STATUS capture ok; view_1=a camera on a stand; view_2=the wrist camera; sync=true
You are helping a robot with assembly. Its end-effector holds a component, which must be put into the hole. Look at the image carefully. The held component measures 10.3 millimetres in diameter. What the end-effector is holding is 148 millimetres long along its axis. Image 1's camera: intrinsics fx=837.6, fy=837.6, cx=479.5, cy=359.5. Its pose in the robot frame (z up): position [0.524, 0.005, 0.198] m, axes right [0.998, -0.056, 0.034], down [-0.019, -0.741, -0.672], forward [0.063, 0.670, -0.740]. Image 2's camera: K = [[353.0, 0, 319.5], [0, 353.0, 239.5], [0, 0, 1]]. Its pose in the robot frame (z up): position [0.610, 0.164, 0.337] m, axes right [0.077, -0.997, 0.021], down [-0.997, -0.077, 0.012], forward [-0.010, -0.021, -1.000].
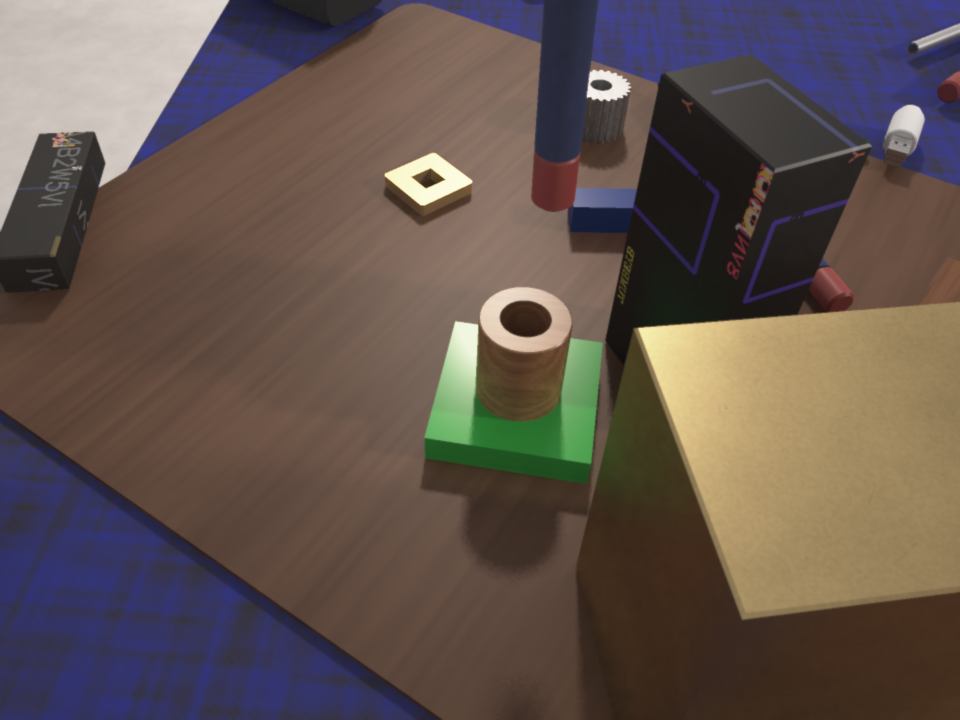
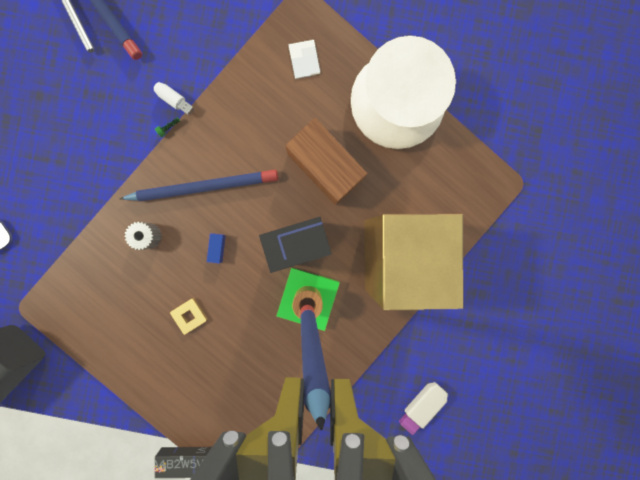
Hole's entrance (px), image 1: (525, 318)
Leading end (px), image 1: (552, 200)
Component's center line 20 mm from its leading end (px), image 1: (559, 128)
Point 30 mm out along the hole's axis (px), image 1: (534, 231)
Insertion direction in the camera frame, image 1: [-0.03, 0.67, 0.74]
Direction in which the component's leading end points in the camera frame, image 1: [0.00, 0.63, 0.77]
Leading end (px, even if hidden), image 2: (307, 311)
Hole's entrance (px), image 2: (307, 305)
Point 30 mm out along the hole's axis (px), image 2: (306, 313)
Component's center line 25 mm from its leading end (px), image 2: (308, 321)
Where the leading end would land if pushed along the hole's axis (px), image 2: (308, 301)
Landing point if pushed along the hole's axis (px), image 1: (538, 318)
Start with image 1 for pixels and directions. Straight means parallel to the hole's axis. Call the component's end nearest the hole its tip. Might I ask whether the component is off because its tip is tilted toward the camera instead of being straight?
No
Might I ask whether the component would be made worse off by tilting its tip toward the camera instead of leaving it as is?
No
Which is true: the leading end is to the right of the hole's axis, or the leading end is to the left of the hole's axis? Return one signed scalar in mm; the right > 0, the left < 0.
3.4
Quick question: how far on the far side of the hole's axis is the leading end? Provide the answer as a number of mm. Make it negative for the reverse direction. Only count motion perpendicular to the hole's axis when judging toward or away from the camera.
0.5
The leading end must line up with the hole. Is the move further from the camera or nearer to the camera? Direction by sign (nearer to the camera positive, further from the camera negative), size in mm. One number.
0.5
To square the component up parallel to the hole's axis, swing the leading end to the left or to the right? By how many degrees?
1° left
